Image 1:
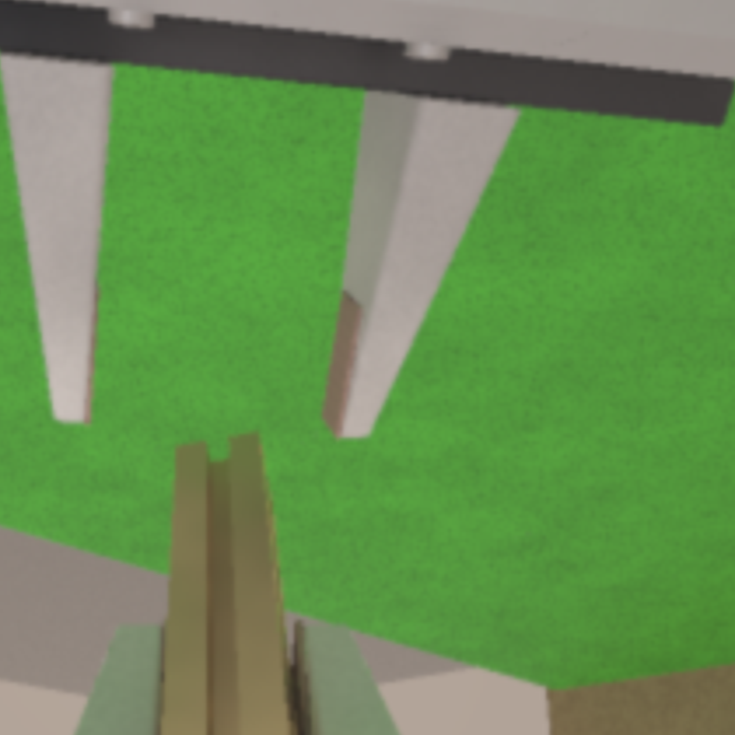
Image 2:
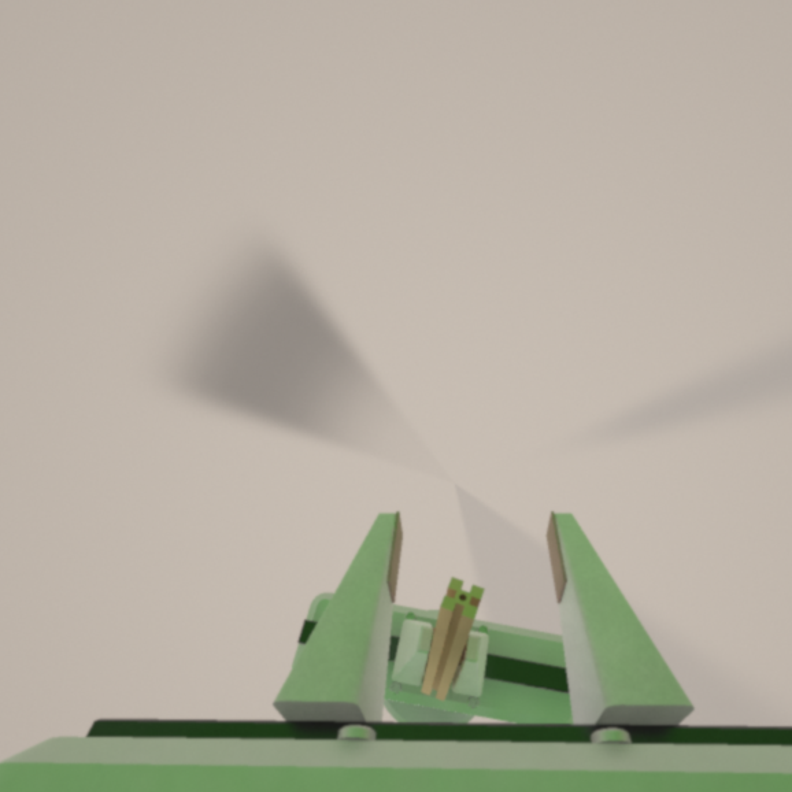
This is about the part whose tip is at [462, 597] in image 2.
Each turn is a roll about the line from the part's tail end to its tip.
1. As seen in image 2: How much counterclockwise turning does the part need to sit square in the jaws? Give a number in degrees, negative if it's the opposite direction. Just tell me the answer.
11
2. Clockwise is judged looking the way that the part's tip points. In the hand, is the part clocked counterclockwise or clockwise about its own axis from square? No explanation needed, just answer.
counterclockwise
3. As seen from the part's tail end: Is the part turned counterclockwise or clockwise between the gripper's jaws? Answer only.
counterclockwise
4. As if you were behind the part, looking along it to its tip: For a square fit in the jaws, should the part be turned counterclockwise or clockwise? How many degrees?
clockwise, 11 deg
